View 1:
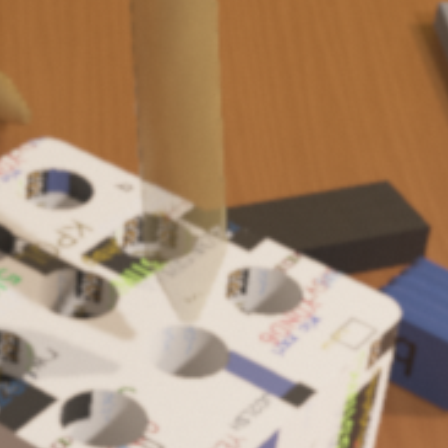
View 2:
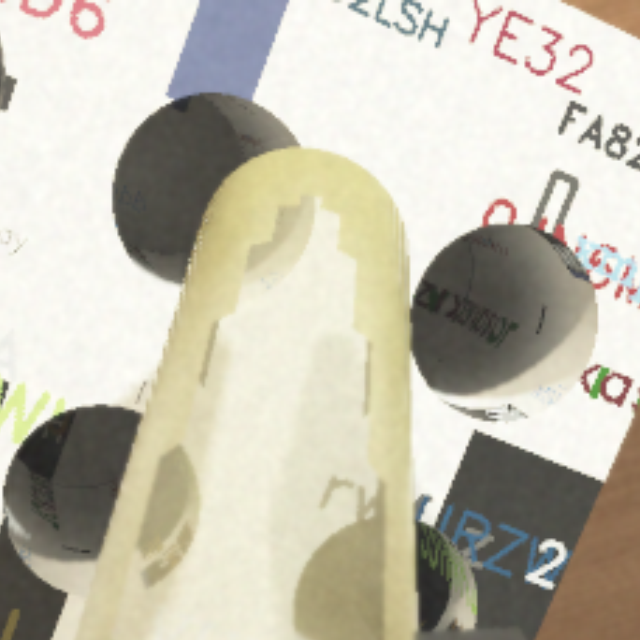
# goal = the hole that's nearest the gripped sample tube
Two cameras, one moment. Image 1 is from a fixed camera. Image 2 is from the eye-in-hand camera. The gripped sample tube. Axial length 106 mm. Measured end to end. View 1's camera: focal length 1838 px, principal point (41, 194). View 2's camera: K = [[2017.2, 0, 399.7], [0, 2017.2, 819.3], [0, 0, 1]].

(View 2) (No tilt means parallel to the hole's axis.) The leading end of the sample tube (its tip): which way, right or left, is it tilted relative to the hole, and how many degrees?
Right, 11°
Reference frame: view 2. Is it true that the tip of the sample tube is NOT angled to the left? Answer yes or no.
yes
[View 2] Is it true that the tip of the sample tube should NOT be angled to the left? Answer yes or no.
no
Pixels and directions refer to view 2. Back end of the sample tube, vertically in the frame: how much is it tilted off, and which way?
11°, down
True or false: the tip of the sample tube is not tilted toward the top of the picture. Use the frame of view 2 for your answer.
False
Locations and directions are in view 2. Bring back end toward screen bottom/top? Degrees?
Toward screen top, 11°
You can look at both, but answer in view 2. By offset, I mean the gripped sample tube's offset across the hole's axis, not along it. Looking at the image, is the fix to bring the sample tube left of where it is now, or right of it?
The fix is to bring it left.
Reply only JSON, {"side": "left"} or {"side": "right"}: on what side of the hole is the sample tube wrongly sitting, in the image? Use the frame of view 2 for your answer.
{"side": "right"}
